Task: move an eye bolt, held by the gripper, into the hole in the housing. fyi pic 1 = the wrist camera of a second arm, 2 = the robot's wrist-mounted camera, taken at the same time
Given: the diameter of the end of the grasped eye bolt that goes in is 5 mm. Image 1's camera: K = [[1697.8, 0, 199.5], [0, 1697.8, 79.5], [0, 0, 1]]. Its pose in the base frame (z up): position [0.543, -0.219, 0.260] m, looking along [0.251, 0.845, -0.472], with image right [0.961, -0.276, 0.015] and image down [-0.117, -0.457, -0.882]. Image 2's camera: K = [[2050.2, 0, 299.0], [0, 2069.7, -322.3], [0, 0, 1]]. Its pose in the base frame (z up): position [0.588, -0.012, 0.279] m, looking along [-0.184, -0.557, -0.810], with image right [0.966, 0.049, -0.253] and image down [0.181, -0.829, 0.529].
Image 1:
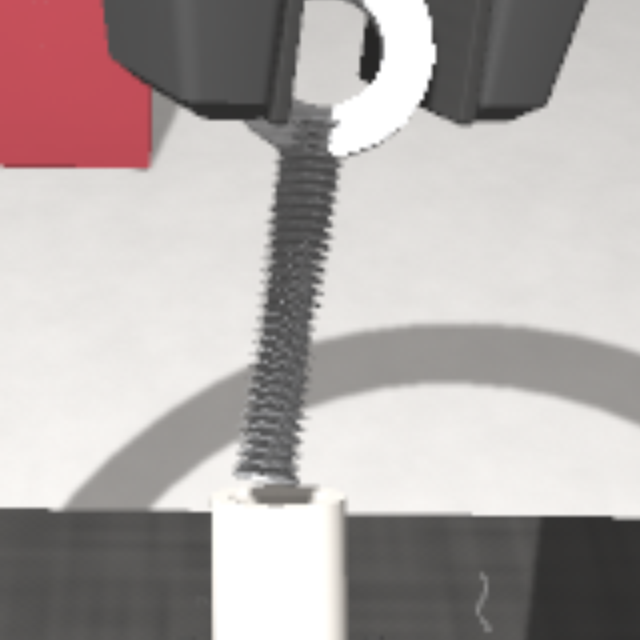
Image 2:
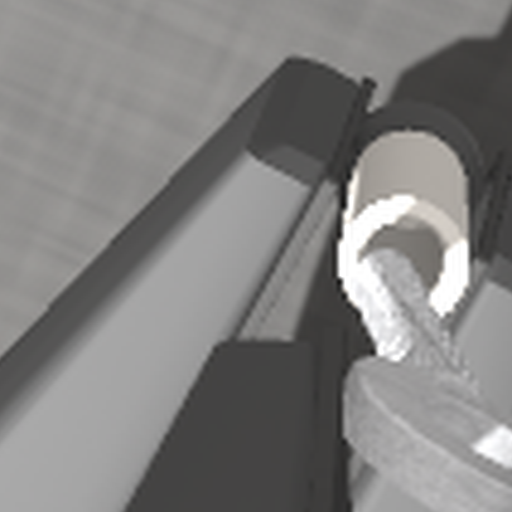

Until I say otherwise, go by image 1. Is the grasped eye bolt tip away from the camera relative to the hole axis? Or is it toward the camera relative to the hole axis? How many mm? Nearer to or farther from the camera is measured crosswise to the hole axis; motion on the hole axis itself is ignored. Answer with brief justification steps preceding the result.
Image 1: tip at (265,480), hole at (278,496)
Image 2: tip at (383,280), hole at (404,262)
Let g be the gap along the axis, d the offset away from image 1's camera, and s the offset to the right in image 1
s ≈ -0.9 mm
In image 1 it looks 1.1 mm out along the axis: 0.99 g + 0.17 d = 1.1
In image 2 it looks 1.4 mm out along the axis: 0.31 g - 0.88 d + 0.37 s = 1.4
Solving: g = 1.4 mm, d = -1.5 mm
Answer: Toward, 1.5 mm
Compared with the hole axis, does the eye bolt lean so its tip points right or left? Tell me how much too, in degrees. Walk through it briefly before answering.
Tip at (265,480)
30 mm back along its center line: (322,65)
If it were straight, that would be at (258,56)
The difference has a component of 64.6 px right
At about 13.82 px/mm, that's 64.6 / 13.82 = 4.7 mm
Its tail end leans asin(4.7 / 30) = 9° that way, so its tip points left
Answer: Left, 9°
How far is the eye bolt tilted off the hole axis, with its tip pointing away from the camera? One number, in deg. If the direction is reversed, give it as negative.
-5
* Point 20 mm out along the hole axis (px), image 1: (273,214)
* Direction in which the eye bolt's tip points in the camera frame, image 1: [-0.15, 0.98, -0.15]
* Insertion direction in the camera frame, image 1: [0.01, 1.00, -0.07]
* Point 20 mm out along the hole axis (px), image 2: (397,364)
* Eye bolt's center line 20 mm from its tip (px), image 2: (430,381)
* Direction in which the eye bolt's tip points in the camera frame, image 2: [-0.11, -0.03, 0.99]
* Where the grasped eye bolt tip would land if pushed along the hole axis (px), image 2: (384,274)
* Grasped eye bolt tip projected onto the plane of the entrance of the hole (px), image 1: (265,499)
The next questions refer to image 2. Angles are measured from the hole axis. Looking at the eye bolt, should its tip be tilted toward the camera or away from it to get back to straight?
toward
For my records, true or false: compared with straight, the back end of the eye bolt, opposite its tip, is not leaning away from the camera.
True
